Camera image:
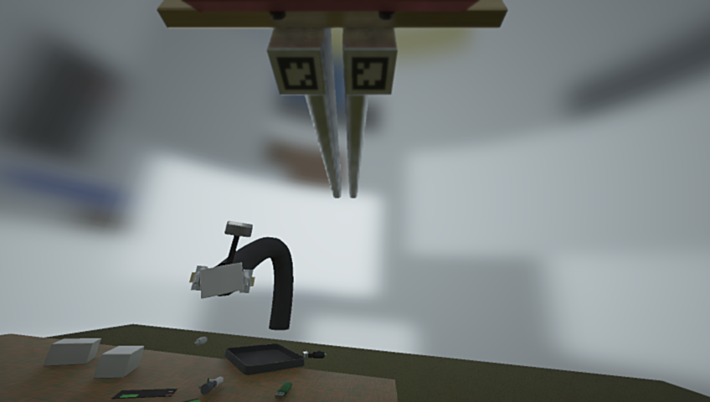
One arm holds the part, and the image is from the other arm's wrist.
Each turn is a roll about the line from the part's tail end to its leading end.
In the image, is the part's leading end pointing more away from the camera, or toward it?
toward
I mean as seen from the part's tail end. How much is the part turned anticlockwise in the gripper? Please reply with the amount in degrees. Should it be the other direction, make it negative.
-16
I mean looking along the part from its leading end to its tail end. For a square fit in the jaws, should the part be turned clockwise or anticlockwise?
clockwise
